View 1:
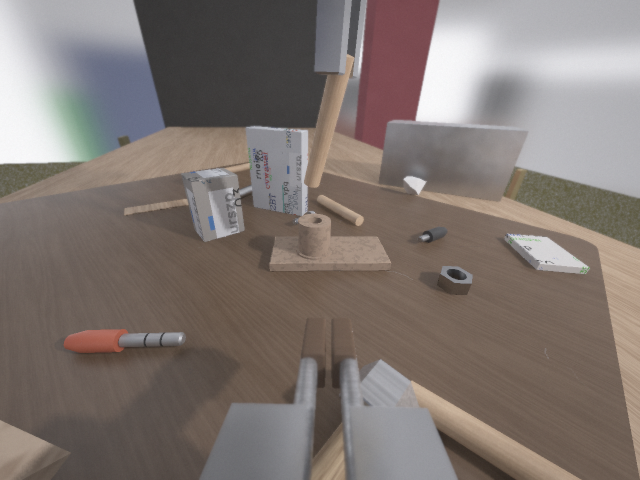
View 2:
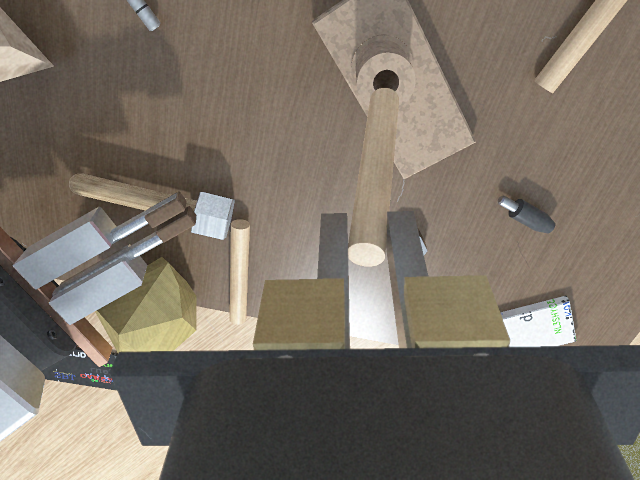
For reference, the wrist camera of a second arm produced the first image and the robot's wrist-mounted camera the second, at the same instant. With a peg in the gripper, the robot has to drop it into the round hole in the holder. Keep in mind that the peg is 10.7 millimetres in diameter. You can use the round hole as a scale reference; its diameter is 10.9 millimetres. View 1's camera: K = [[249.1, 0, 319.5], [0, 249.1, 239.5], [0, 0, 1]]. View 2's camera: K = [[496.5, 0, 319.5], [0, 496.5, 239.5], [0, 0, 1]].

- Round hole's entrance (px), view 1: [314, 220]
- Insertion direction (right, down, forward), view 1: [-0.03, 0.87, 0.49]
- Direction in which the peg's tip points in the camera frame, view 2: [0.15, -0.77, 0.62]
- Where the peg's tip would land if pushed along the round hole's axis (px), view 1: [310, 221]

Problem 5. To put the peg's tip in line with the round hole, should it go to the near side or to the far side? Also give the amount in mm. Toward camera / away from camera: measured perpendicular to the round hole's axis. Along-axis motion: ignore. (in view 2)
Far side, 2.4 mm

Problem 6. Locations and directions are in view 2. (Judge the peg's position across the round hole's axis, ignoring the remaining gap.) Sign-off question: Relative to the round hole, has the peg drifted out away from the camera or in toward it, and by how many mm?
In toward the camera, 2.4 mm
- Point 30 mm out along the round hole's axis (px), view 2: [392, 106]
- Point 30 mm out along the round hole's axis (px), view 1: [315, 180]
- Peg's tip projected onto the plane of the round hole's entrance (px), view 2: [379, 79]
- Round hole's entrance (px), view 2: [386, 83]

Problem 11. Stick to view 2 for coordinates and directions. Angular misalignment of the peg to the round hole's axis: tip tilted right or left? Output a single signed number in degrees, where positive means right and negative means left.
11.9

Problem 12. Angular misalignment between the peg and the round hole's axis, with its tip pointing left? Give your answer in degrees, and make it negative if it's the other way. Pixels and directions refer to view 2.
-11.9
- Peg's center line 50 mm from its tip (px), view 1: [331, 104]
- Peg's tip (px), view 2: [384, 100]

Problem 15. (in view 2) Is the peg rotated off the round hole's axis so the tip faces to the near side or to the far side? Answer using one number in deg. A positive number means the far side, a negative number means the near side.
-14.9
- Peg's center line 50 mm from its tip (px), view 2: [372, 196]
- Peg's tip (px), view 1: [311, 183]

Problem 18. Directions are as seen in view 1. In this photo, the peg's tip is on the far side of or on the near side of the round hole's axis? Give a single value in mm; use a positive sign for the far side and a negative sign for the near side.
-1.7

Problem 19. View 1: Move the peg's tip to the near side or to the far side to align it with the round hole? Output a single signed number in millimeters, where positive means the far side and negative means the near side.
1.7
